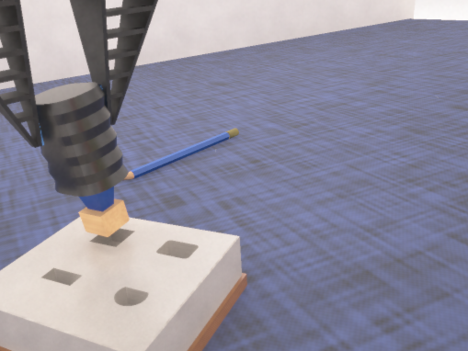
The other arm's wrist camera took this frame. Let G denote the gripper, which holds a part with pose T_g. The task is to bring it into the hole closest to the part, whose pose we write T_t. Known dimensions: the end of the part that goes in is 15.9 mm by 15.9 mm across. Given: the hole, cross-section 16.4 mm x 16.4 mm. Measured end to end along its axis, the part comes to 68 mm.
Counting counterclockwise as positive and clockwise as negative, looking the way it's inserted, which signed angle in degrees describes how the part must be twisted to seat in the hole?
9°
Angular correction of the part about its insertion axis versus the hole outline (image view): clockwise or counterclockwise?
counterclockwise
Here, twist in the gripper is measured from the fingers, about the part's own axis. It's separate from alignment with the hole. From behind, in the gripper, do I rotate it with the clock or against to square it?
with
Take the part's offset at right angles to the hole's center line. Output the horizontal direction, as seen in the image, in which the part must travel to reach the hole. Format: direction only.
right
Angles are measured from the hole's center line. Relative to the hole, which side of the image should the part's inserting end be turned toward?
Left
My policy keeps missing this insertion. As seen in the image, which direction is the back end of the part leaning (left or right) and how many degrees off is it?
Left, 7 degrees
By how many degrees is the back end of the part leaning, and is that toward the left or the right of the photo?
7°, toward the left.
